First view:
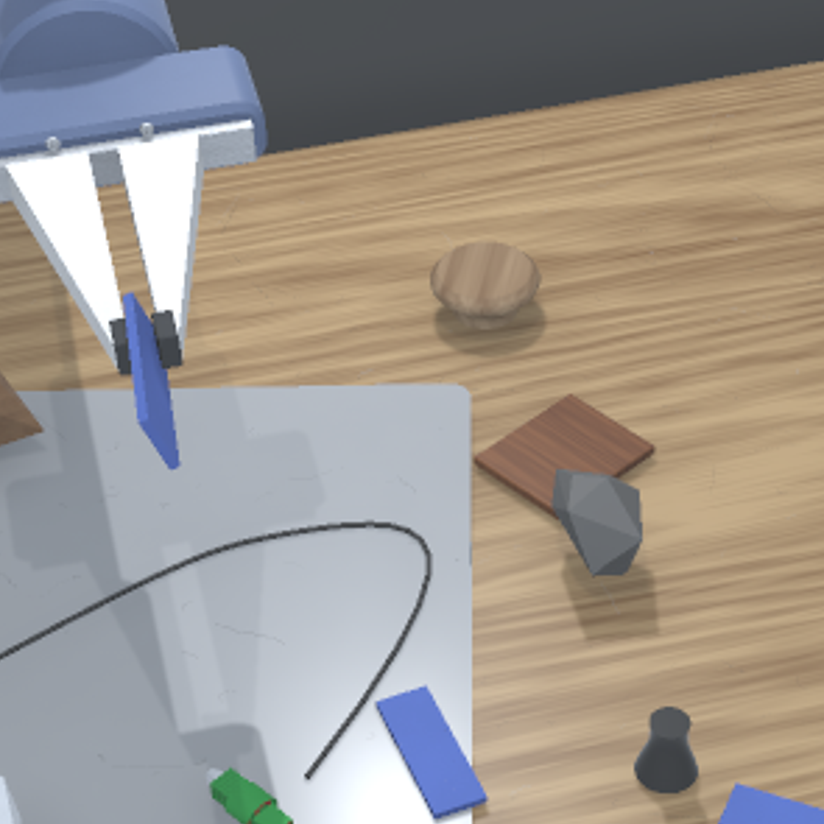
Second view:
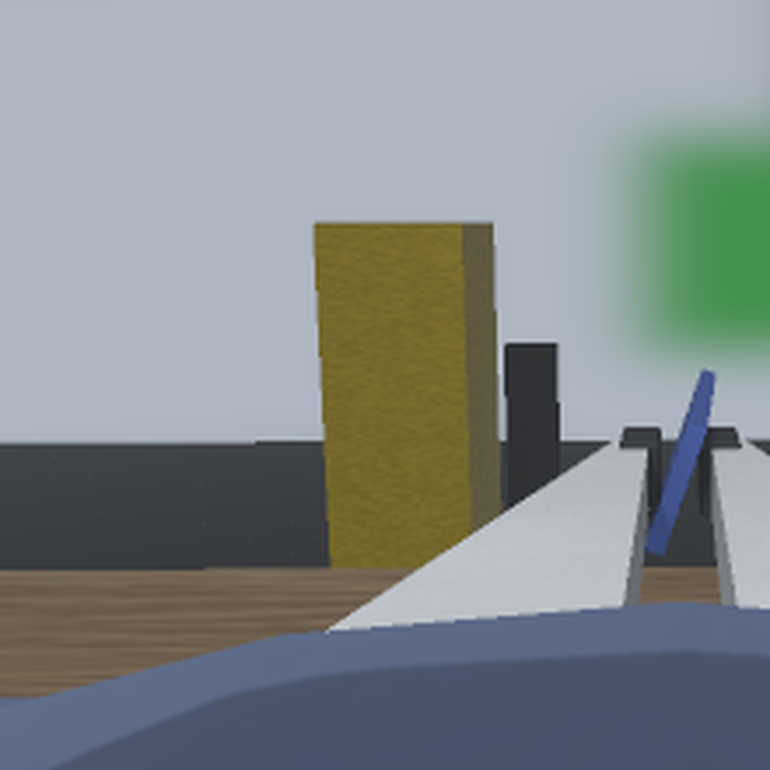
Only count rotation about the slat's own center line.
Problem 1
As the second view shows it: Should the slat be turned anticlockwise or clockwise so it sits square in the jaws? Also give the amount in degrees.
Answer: anticlockwise, 19.1 degrees
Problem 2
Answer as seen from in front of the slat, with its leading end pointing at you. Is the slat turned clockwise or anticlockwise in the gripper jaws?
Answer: anticlockwise
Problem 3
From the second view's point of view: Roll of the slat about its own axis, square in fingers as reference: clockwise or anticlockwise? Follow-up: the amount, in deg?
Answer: clockwise, 19.1 degrees
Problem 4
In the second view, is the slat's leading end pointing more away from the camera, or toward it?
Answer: away
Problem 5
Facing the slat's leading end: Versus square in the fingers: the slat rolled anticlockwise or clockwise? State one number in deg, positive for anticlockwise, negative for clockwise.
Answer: 19.1
